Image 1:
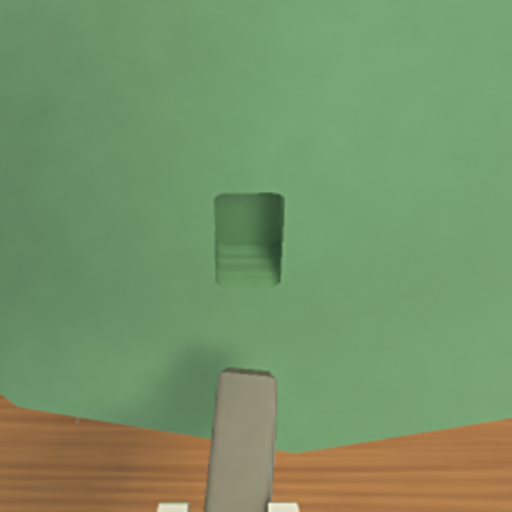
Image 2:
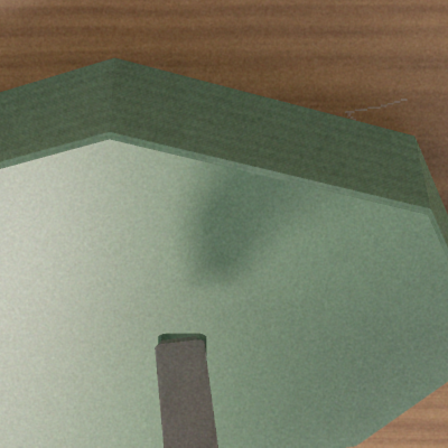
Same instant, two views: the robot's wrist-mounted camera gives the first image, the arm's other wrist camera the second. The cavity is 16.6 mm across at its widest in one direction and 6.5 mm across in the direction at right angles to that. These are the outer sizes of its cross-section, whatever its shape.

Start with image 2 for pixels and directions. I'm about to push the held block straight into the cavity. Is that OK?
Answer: Not yet. Swing the held block's back end 6 degrees left and 3 degrees away from the camera, pivoting on its tip. Shift the held block 1.6 cm away from the camera. Then slide it straight in.

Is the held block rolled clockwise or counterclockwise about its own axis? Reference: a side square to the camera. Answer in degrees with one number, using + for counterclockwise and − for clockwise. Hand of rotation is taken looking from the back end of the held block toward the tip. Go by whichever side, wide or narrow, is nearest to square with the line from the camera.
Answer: -1

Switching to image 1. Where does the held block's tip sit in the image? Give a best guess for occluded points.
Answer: (249, 397)

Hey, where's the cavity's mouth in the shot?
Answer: (248, 242)

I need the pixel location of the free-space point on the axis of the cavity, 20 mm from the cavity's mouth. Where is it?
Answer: (254, 457)

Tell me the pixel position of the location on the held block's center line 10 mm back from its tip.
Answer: (240, 503)

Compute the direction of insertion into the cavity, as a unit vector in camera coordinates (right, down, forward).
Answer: [0.01, -0.71, 0.71]

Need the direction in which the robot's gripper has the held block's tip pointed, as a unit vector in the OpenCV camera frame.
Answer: [0.12, -0.74, 0.67]

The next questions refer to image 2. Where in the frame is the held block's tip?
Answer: (181, 367)

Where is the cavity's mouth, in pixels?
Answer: (183, 361)

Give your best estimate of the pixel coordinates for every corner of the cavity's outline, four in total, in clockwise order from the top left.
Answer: (157, 333), (206, 333), (206, 386), (161, 386)

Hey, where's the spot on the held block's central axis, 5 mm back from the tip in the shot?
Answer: (185, 408)

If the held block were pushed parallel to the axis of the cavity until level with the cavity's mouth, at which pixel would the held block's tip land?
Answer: (181, 305)

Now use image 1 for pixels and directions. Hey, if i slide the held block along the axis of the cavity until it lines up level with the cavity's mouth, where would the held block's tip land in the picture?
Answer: (247, 323)

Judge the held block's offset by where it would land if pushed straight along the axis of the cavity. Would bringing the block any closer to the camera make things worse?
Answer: No

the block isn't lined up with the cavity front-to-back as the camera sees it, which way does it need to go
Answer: forward, toward the camera
